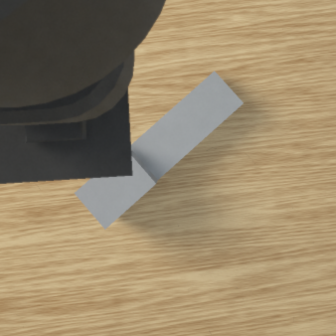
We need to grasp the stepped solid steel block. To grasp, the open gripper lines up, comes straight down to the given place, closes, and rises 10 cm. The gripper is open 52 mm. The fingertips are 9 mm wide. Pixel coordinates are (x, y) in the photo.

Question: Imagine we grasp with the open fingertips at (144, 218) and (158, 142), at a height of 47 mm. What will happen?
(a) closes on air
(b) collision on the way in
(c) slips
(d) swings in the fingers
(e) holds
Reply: a
